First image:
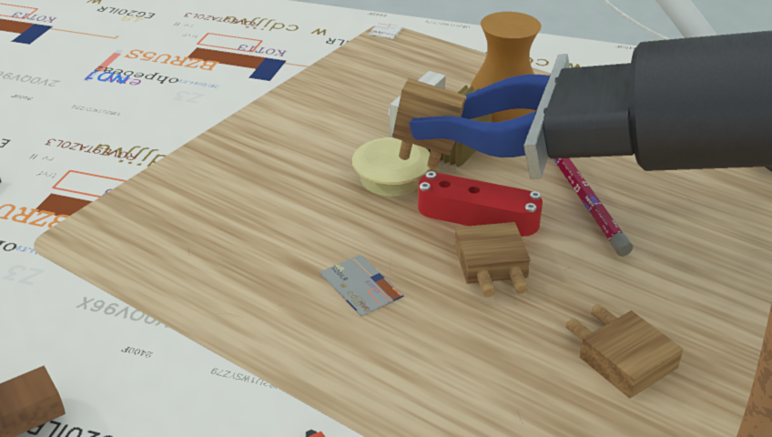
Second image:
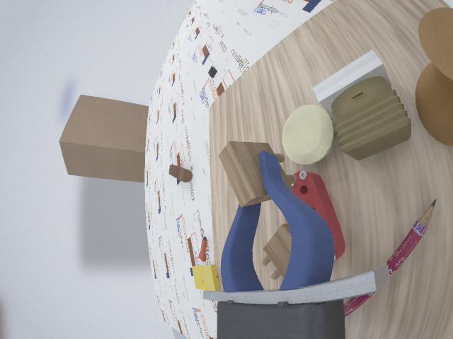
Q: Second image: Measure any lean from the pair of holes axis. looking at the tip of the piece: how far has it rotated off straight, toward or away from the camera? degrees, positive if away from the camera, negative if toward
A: +3.8°

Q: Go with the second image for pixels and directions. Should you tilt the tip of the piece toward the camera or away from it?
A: toward

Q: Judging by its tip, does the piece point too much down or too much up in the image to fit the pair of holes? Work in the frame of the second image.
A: up

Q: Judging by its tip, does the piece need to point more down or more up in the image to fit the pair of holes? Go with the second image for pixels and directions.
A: down

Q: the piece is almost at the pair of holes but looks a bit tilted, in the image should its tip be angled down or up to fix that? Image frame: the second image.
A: its tip should be angled down.

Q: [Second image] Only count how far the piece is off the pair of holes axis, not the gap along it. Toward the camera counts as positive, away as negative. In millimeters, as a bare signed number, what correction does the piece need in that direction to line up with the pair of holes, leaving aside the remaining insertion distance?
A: 12.7

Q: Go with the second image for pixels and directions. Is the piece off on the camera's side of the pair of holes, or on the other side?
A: the other side

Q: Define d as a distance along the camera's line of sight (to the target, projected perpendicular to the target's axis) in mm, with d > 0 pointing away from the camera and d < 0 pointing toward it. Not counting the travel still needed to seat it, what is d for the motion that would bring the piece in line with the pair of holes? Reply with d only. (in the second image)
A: -12.7

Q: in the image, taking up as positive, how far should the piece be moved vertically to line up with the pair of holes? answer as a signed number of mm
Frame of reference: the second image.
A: -22.4 mm
